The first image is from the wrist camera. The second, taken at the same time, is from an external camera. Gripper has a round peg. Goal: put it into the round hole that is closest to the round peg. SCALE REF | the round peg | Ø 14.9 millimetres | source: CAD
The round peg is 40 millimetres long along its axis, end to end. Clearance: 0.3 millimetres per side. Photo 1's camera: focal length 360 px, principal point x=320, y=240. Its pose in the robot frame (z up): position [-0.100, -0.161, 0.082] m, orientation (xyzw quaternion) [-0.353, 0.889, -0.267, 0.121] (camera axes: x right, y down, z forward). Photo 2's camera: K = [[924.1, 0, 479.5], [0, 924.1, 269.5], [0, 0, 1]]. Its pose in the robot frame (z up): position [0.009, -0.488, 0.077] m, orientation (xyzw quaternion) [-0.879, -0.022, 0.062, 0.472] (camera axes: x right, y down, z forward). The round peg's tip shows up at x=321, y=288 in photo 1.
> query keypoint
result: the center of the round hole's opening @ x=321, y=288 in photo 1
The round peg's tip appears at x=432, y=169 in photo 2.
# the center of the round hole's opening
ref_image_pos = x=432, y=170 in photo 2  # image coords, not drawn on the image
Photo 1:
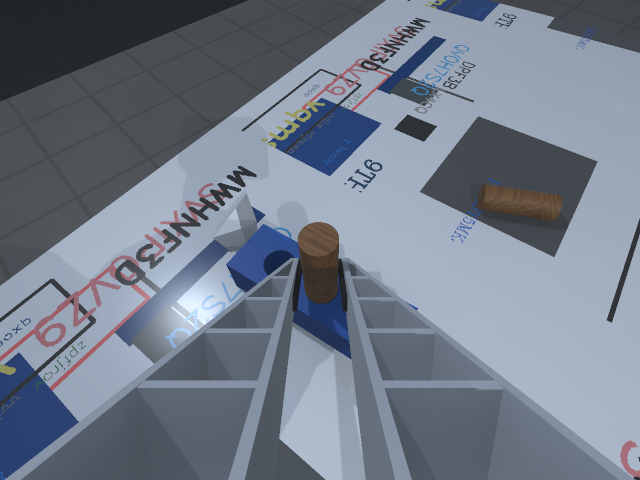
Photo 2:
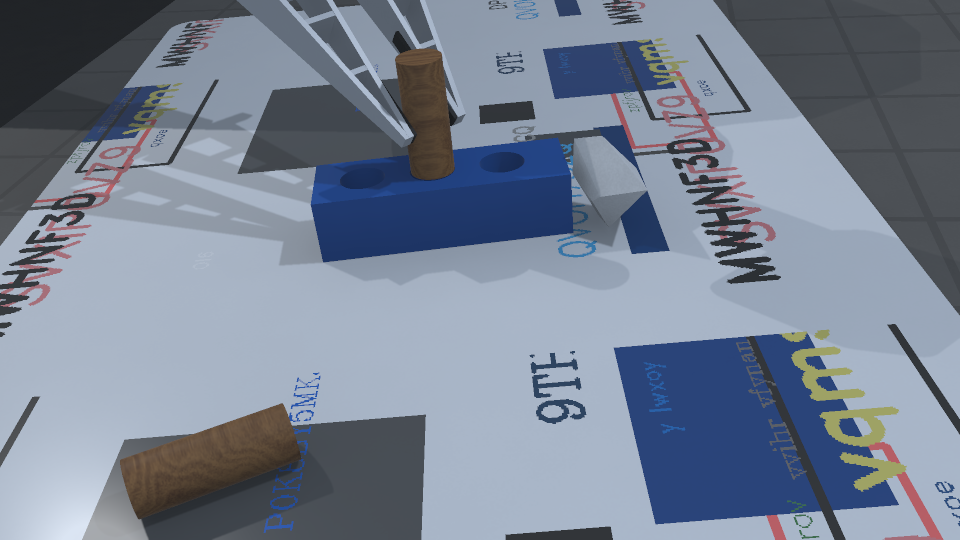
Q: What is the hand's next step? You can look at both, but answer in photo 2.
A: It's lined up and straight, so slide it straight in.
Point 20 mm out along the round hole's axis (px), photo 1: x=320, y=266
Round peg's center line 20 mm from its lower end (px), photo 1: x=319, y=266
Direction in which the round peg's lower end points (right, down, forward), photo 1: [0.03, 0.56, 0.83]
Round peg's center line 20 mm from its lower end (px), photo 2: x=425, y=114
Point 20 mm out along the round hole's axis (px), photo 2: x=425, y=115
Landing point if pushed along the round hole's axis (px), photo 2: x=432, y=169
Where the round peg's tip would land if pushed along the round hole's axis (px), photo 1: x=321, y=288
